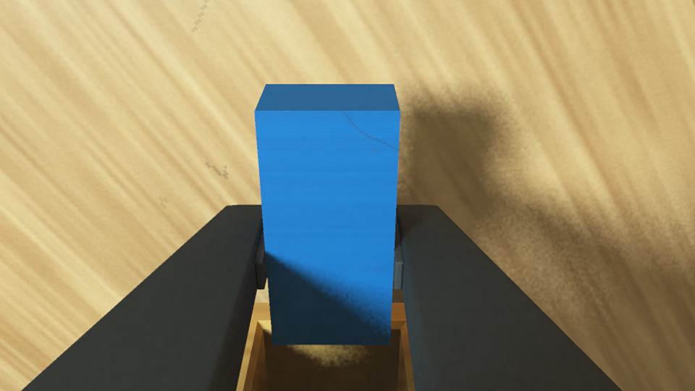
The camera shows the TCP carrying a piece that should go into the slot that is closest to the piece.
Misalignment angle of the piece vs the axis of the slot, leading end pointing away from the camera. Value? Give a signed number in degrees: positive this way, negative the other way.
0
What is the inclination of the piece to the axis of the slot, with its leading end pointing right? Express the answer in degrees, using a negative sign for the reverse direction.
0
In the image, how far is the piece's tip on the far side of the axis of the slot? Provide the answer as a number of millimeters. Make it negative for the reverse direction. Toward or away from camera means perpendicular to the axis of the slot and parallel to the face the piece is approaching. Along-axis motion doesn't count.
3
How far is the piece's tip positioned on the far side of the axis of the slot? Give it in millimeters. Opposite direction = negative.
3
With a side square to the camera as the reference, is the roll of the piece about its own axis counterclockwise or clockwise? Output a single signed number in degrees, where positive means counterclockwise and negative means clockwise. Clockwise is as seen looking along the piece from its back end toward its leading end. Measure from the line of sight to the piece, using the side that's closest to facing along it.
-2
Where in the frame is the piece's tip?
[332, 321]
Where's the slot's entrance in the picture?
[330, 360]
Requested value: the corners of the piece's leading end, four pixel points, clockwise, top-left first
[280, 299], [385, 299], [390, 345], [272, 345]
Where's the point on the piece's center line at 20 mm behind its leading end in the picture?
[330, 208]
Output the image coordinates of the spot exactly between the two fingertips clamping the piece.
[332, 214]
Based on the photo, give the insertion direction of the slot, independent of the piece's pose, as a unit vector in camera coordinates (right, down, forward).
[0.00, 0.89, 0.46]
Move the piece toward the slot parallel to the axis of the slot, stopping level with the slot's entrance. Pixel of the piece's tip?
[332, 346]
